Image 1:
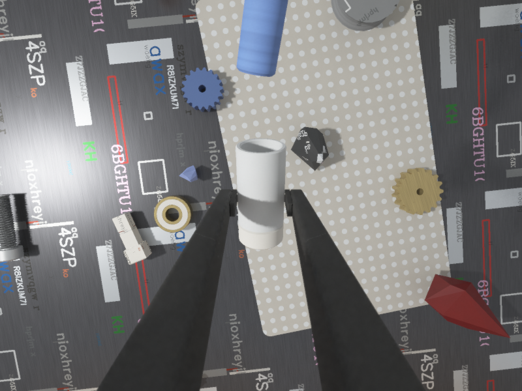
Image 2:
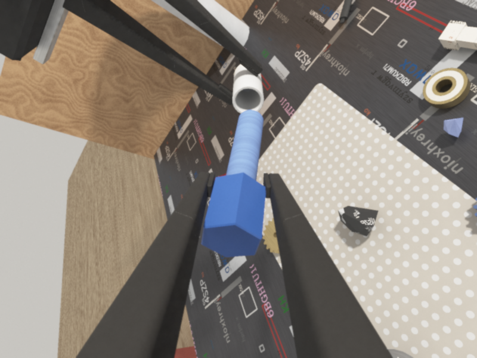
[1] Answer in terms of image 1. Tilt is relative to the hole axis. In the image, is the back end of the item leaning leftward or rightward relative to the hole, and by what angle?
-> Rightward, 9.4°
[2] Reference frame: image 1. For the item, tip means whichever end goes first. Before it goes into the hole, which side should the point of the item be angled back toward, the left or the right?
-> It should be angled back toward the right.
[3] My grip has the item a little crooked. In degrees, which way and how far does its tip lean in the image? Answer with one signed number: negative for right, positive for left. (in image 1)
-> 9.4°
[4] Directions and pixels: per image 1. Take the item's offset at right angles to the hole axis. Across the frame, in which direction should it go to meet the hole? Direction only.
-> right
